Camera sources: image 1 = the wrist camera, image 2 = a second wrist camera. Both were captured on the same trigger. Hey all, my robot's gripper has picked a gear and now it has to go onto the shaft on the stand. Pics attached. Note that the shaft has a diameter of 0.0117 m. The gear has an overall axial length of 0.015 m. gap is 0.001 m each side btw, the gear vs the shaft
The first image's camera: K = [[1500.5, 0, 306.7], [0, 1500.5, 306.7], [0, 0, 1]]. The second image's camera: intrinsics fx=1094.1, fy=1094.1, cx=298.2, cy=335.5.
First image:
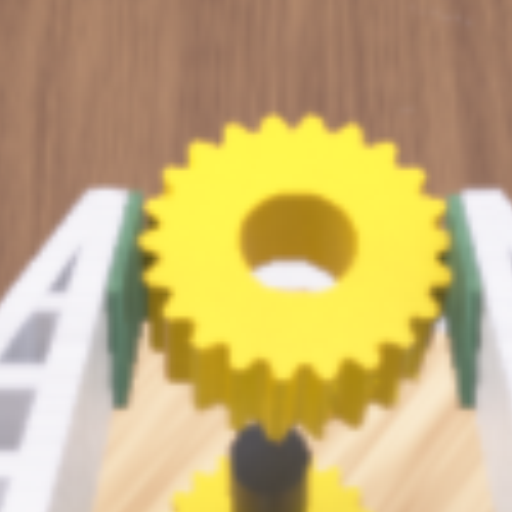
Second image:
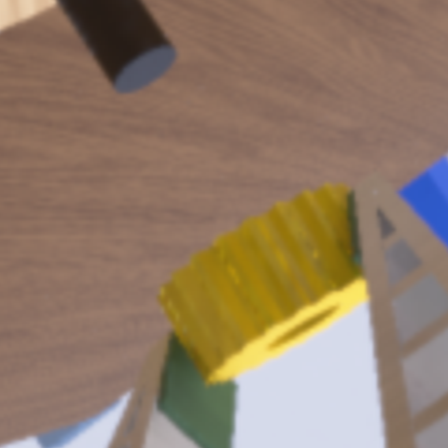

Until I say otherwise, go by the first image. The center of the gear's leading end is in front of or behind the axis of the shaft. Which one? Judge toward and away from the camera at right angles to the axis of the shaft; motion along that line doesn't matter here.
Behind

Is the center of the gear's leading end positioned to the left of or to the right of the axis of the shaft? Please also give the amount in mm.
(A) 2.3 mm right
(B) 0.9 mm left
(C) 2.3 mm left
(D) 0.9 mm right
A

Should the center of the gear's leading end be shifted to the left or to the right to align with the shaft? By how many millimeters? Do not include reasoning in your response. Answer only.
Left, 2.3 mm

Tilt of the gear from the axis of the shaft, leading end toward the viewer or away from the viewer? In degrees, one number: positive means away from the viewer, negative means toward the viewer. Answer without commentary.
+1.6

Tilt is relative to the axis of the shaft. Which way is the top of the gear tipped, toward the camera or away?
toward
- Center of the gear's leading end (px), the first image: (290, 310)
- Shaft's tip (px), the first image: (269, 456)
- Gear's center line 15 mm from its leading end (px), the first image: (298, 242)
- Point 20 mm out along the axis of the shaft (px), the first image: (270, 385)
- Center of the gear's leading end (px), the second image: (253, 245)
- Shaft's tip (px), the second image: (145, 70)
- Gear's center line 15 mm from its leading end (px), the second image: (301, 325)
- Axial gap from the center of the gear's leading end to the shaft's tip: 32.2 mm
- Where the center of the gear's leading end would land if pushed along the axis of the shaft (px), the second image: (145, 83)
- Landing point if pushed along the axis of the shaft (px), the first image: (286, 432)

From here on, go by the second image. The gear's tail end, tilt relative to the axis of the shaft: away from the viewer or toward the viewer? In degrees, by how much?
Toward, 0.8°

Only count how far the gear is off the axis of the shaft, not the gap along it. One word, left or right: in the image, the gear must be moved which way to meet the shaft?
right

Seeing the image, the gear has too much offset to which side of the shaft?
The left

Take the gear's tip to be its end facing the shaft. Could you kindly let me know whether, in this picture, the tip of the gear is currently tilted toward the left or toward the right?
The tip is tilted toward the right.

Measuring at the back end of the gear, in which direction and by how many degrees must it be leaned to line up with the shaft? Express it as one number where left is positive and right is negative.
-2.9°
